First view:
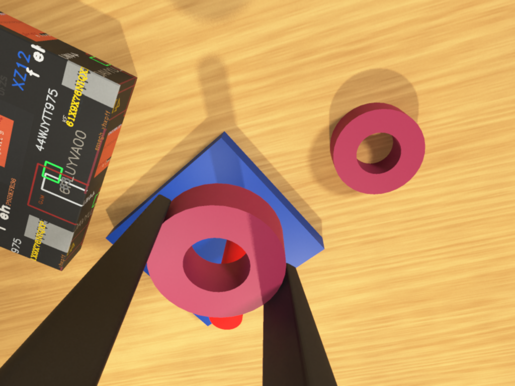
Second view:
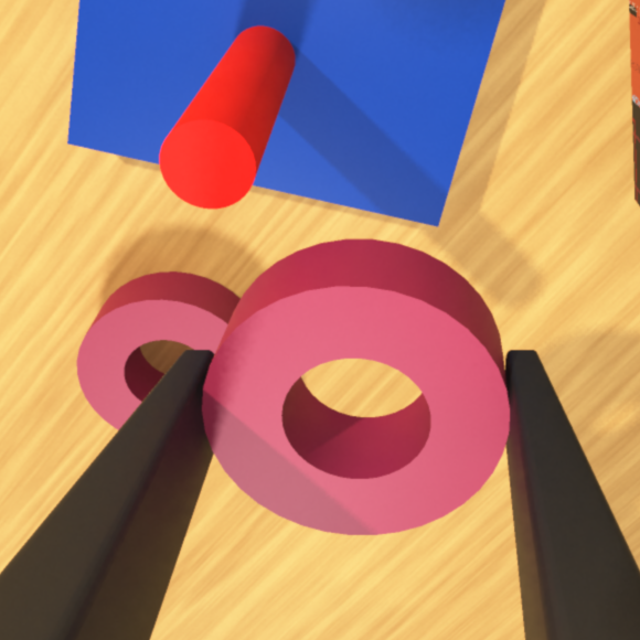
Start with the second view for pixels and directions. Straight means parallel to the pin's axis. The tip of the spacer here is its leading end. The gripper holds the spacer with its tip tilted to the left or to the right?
The tip is tilted to the right.
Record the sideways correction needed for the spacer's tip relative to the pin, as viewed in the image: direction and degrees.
Left, 3.8°
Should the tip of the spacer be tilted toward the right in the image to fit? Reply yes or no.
no
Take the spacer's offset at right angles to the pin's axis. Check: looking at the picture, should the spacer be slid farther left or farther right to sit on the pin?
Farther left
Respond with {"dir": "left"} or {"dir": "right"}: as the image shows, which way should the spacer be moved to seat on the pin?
{"dir": "left"}
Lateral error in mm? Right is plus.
28.8 mm
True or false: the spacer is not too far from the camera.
False
